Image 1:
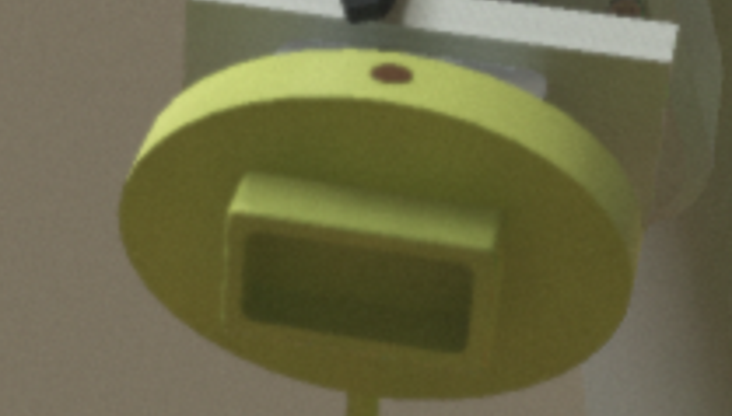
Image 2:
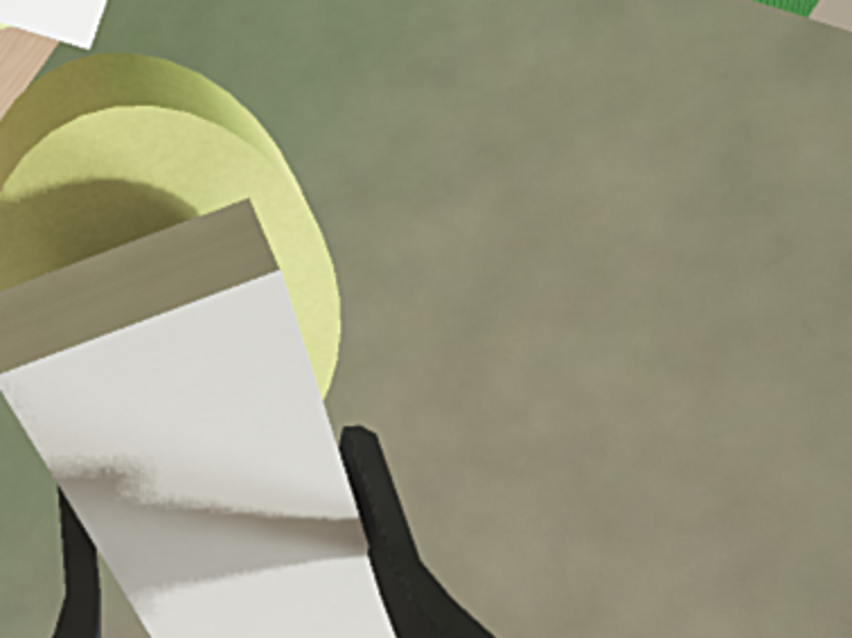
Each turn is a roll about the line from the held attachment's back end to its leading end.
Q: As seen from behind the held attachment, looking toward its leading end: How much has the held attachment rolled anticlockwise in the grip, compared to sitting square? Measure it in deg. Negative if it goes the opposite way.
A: 19
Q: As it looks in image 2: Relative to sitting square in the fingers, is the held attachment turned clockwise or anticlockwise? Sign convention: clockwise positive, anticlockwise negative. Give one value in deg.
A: -19
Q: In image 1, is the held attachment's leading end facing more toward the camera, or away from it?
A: Toward
